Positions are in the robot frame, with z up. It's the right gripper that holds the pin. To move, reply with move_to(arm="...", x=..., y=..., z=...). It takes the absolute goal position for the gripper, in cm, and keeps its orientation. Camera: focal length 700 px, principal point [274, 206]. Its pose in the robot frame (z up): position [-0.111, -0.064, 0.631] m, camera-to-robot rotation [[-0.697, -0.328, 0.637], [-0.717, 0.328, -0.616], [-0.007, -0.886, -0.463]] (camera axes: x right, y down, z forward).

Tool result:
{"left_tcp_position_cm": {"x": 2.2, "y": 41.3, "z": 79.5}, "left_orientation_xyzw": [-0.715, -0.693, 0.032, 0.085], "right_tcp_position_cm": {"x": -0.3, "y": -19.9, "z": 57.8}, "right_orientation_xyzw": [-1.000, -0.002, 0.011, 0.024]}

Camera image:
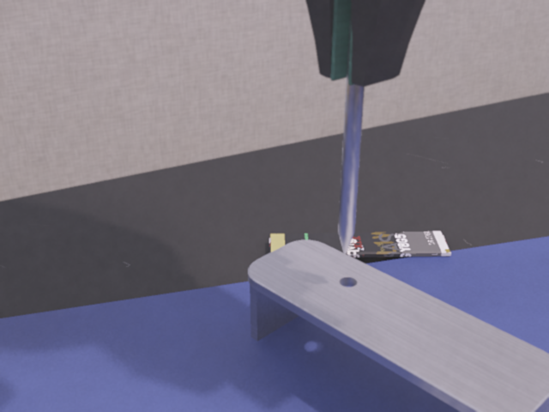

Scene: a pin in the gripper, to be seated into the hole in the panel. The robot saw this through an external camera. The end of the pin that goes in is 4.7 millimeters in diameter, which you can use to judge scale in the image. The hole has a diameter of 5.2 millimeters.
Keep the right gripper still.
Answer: move_to(arm="right", x=-0.3, y=-19.9, z=57.8)

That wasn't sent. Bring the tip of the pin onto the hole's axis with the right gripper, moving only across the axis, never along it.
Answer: move_to(arm="right", x=-0.3, y=-20.1, z=57.8)
